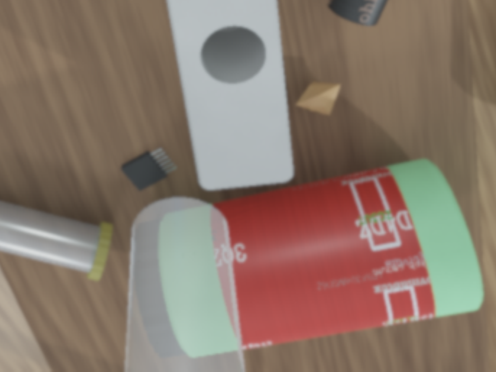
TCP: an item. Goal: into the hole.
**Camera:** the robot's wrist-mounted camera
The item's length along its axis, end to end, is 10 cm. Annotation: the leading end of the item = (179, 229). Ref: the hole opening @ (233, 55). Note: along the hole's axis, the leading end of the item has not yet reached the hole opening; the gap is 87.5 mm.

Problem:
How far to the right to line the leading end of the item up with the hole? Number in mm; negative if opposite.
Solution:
18.7

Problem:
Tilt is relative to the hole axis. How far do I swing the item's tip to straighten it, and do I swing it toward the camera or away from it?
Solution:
5°, away from the camera

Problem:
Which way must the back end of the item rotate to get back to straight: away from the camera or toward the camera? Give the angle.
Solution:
Toward the camera, 5°

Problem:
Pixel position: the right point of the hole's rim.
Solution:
(266, 53)

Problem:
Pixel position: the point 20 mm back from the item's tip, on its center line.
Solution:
(182, 305)

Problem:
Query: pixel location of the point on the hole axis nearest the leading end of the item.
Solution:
(261, 231)

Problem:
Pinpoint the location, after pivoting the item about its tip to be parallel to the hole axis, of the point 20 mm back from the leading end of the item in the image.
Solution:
(179, 299)

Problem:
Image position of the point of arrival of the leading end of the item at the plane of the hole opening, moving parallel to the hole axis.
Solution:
(180, 54)
